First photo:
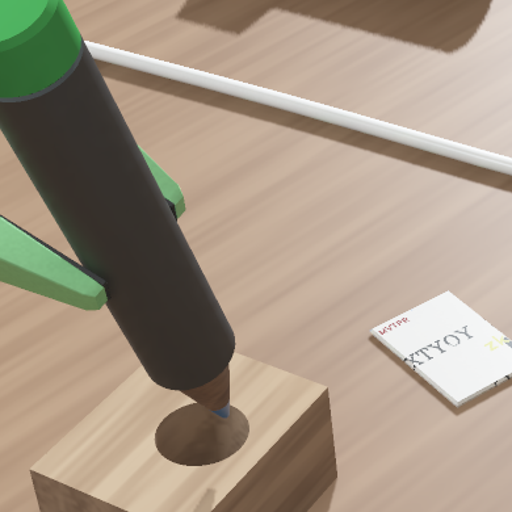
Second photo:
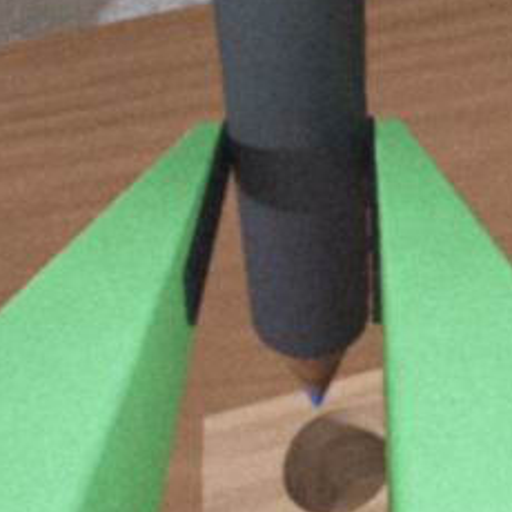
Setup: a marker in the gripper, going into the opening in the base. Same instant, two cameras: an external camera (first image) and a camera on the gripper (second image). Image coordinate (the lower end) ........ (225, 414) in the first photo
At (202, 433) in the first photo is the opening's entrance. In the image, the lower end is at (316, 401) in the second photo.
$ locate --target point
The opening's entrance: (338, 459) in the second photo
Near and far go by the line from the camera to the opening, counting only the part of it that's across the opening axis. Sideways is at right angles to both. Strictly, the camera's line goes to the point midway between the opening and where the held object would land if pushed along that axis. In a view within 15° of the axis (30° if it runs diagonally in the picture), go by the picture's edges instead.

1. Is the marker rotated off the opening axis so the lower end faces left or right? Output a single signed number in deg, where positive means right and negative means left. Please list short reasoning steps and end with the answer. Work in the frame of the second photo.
Lower end at (316, 401)
50 mm back along its center line: (300, 167)
If it were straight, that would be at (185, 188)
The difference has a component of 107.5 px right
At about 7.89 px/mm, that's 107.5 / 7.89 = 13.6 mm
Its tail end leans asin(13.6 / 50) = 16° that way, so its lower end points left
=> -16
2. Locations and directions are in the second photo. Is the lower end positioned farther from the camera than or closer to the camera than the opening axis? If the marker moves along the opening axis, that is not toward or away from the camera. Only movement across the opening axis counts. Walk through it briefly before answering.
The second photo: lower end at (316, 401), opening at (338, 459)
The first photo: lower end at (225, 414), opening at (202, 433)
Let g be the gap along the axis, d the offset away from the second photo's camera, and s the offset to the right in the second photo
s ≈ 1.9 mm
In the second photo it looks 8.9 mm out along the axis: 0.58 g + 0.81 d - 0.01 s = 8.9
In the first photo it looks 2.7 mm out along the axis: 0.74 g - 0.23 d - 0.63 s = 2.7
Solving: g = 7.1 mm, d = 5.9 mm
=> farther
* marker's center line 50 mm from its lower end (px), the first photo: (138, 259)
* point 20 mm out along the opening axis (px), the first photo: (188, 355)
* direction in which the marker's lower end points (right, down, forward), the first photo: [0.16, 0.60, 0.78]
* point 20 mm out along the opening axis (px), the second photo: (293, 388)
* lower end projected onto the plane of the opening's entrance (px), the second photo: (331, 426)
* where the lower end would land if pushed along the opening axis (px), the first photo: (229, 441)
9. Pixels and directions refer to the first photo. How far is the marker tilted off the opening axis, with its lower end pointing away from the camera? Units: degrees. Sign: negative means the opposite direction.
+13
